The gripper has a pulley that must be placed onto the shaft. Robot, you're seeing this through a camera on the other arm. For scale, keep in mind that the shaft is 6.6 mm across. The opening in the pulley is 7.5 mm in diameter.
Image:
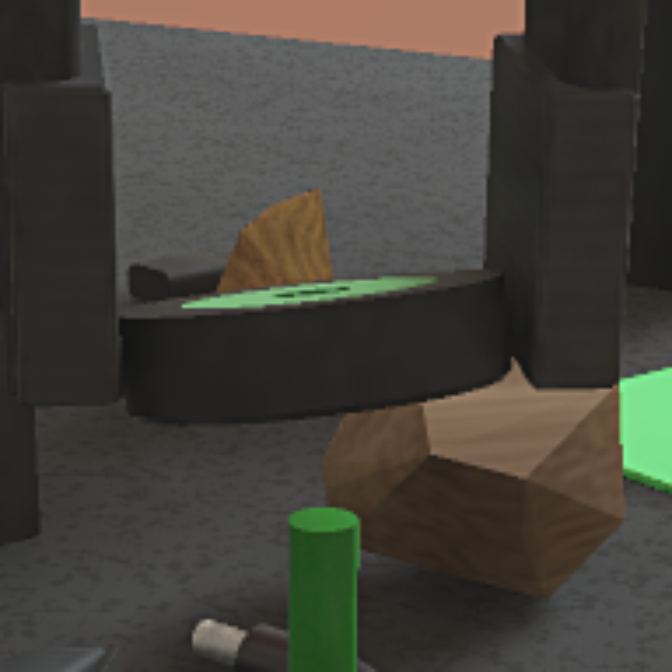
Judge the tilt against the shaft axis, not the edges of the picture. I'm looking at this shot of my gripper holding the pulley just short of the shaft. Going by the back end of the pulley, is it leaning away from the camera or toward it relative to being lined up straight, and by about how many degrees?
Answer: Away from the camera, 11°
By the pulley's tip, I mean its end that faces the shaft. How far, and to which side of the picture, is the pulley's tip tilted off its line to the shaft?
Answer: 7° to the right
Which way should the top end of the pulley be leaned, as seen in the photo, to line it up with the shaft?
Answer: Right
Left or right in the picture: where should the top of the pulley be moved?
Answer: Right
